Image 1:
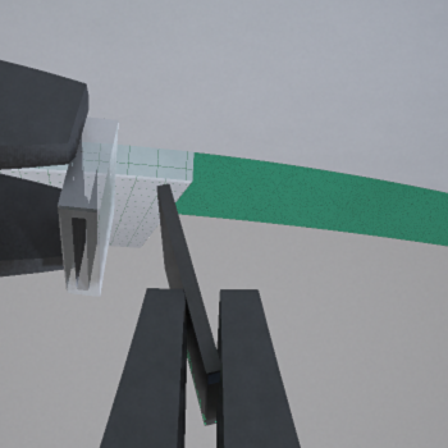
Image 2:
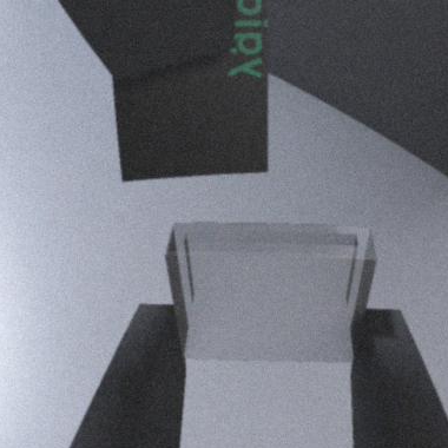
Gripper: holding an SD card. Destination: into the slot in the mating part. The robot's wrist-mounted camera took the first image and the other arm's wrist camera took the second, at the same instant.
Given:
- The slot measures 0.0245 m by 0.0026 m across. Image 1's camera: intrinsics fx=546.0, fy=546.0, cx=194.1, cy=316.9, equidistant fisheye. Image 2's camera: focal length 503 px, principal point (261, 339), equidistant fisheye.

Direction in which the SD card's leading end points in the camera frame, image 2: [0.00, 0.83, 0.56]
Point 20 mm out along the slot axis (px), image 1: (63, 351)
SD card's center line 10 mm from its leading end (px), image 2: (191, 115)
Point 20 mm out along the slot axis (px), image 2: (273, 106)
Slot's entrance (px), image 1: (80, 257)
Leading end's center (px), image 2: (194, 175)
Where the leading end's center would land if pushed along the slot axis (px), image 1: (166, 226)

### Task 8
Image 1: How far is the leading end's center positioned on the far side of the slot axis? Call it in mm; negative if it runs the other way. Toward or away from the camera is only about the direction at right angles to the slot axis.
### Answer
-13.6
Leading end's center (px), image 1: (166, 229)
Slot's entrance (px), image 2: (271, 237)
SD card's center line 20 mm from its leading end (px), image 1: (193, 330)
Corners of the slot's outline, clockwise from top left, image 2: (186, 230), (356, 234), (358, 245), (183, 242)

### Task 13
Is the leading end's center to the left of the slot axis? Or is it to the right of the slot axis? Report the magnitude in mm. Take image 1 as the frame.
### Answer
Right, 14.7 mm
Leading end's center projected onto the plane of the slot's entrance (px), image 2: (195, 178)
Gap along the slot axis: 0.7 mm

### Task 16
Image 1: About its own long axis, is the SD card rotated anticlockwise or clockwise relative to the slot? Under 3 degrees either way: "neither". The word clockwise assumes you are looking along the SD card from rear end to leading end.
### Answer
Anticlockwise

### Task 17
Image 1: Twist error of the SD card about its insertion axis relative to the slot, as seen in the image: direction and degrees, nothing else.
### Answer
counterclockwise 8.8°
